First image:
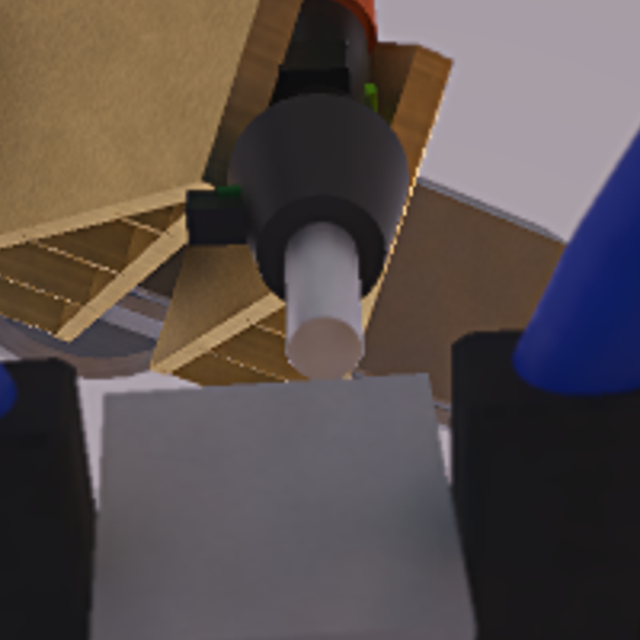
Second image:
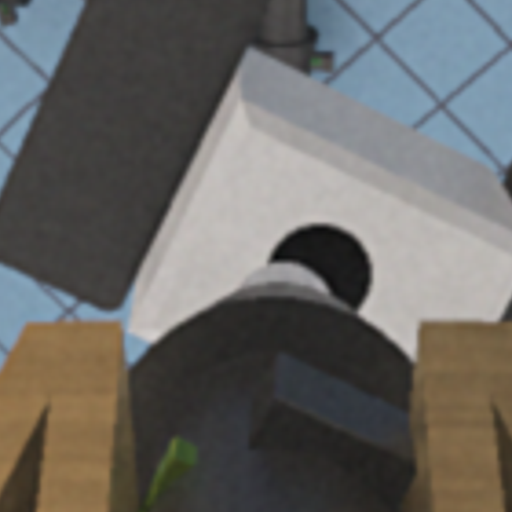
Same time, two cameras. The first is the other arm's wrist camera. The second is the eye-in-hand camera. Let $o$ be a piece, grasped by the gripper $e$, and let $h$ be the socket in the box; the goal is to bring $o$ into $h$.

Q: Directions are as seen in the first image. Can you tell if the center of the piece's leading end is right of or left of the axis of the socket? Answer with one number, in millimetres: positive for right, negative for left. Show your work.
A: Tip at (325, 349), socket at (291, 467)
Gap along the axis ≈ 11.9 mm
Pushed straight in, it lands at (337, 462)
Its miss has a component of 46.5 px right
Scale that way ≈ 17.42 px/mm
Offset = 46.5 / 17.42 = 2.7 mm
=> 2.7

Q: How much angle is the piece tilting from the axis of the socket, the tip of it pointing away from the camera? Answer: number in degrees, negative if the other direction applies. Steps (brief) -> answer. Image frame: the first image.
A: Tip at (325, 349)
50 mm back along its center line: (312, 23)
If it were straight, that would be at (288, 18)
The difference has a component of 6.6 px away from the camera
At about 11.93 px/mm, that's 6.6 / 11.93 = 0.6 mm
Its tail end leans asin(0.6 / 50) = 1° that way, so its tip points toward the camera
=> -1

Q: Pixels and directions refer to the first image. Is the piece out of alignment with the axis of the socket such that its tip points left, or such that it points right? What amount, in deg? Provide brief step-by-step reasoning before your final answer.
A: Tip at (325, 349)
50 mm back along its center line: (312, 23)
If it were straight, that would be at (288, 18)
The difference has a component of 23.8 px right
At about 12.08 px/mm, that's 23.8 / 12.08 = 2.0 mm
Its tail end leans asin(2.0 / 50) = 2° that way, so its tip points left
=> 2° left
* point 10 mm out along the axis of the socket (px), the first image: (283, 371)
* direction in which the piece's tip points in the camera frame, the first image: [0.03, 0.67, -0.74]
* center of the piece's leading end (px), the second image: (281, 311)
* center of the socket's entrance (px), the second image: (319, 276)
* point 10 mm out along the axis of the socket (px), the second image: (328, 327)
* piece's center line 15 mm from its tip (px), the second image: (277, 407)
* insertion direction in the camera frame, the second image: [-0.02, -0.36, 0.93]
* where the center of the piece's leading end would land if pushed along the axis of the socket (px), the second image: (275, 251)

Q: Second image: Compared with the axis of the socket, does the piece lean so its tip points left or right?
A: right
